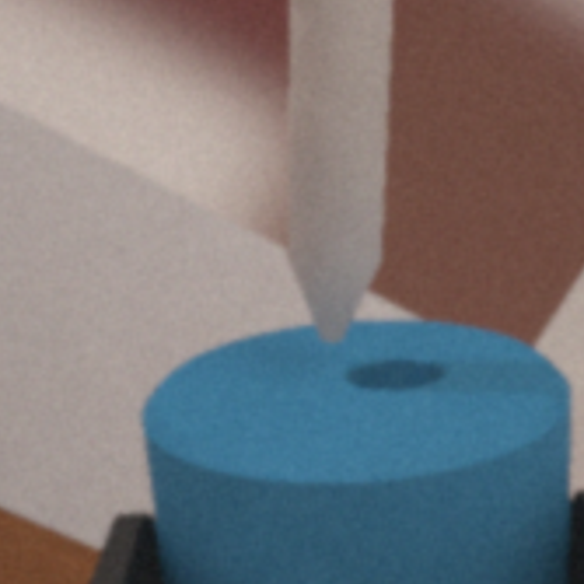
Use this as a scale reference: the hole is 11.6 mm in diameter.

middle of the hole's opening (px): [394, 372]
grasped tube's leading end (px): [331, 338]
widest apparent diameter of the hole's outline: 95 px
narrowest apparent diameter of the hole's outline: 32 px
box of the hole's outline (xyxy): [347, 356, 442, 389]
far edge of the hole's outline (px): [392, 356]
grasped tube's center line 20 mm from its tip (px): [336, 171]
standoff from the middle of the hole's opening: 4.7 mm
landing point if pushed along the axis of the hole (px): [334, 374]

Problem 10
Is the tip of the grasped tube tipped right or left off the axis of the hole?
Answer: left
